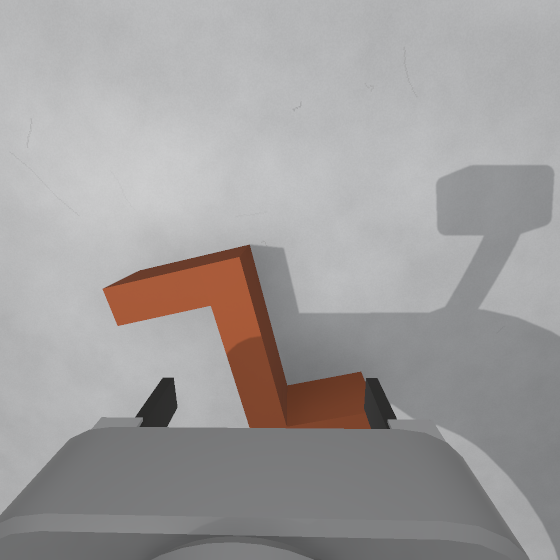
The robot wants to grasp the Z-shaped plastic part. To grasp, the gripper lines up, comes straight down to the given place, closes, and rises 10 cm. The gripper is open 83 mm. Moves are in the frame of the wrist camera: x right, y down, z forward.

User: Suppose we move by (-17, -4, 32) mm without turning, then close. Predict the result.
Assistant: It's held firmly, and lifts cleanly.
